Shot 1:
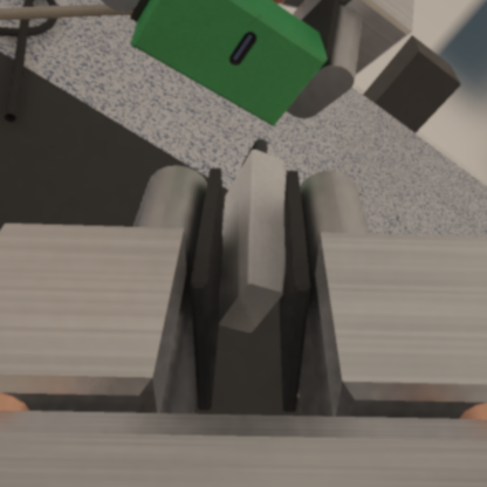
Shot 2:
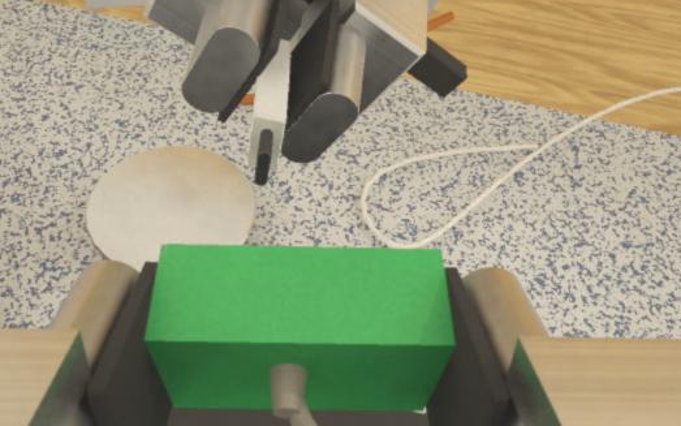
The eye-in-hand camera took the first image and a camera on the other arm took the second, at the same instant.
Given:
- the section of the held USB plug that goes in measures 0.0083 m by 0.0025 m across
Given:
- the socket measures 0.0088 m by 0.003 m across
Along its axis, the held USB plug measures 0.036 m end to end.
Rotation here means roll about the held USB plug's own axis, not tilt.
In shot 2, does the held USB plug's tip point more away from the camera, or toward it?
Toward
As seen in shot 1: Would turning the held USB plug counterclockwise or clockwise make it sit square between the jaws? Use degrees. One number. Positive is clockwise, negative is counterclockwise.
-23
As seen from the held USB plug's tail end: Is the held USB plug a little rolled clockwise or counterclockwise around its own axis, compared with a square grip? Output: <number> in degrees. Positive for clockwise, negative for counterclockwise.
23
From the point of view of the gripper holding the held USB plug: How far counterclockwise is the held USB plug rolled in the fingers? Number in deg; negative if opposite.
-23
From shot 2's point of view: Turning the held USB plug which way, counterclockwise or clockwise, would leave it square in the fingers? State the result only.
Clockwise
